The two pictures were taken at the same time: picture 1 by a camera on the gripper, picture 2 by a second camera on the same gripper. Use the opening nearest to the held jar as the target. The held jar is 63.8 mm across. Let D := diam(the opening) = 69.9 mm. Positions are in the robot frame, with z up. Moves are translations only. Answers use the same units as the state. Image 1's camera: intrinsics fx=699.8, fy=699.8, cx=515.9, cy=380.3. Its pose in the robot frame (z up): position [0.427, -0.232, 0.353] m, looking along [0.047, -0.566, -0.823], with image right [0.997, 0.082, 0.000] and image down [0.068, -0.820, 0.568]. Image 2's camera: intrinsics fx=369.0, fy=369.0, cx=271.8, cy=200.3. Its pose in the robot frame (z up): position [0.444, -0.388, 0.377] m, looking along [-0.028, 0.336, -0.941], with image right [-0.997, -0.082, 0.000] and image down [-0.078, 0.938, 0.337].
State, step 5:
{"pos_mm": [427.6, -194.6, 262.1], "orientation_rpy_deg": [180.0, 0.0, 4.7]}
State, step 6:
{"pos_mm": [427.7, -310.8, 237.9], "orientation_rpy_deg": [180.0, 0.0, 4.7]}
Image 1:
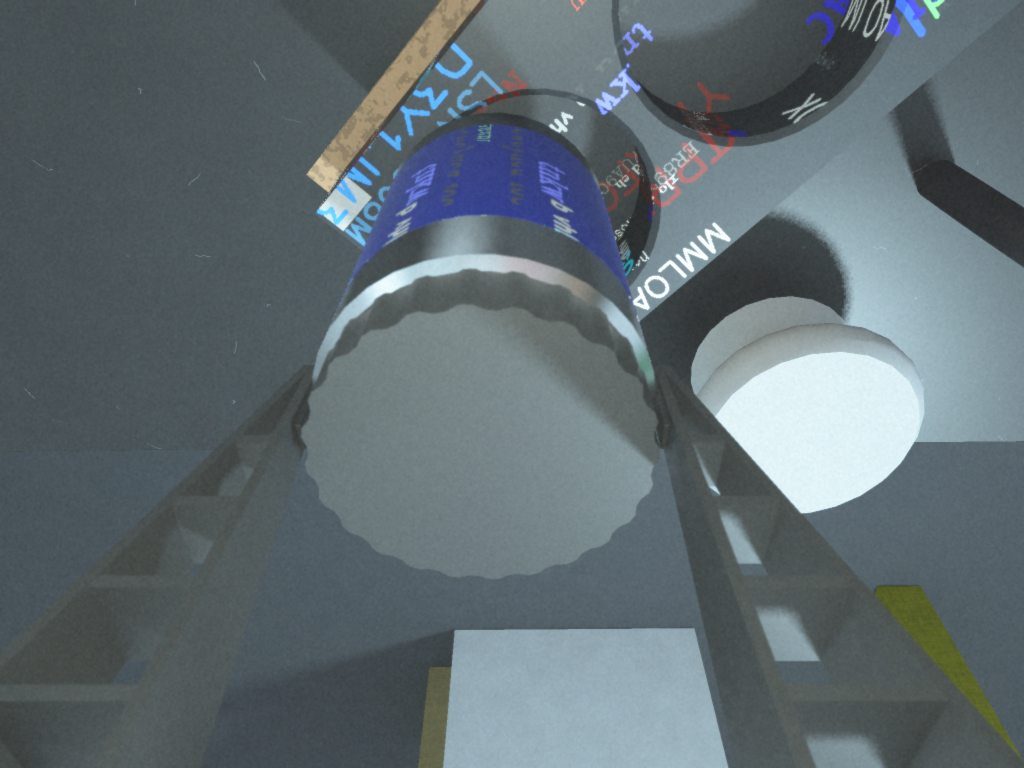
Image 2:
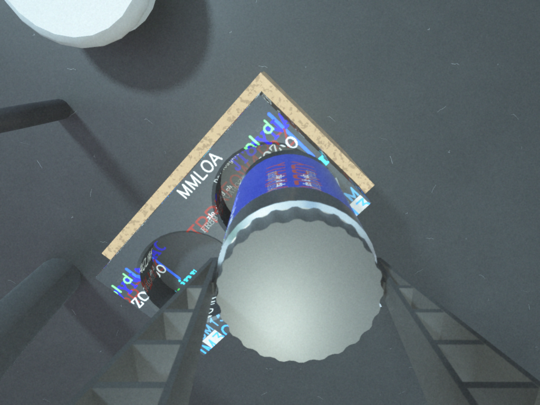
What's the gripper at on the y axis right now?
-310.8 mm

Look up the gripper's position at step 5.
[427.6, -194.6, 262.1]

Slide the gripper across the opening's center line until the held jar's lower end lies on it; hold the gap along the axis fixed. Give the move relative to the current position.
[11.4, 1.5, 0.0]

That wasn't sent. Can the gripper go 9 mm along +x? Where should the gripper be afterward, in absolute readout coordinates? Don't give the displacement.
[436.7, -310.8, 237.9]

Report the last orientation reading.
[180.0, 0.0, 4.7]
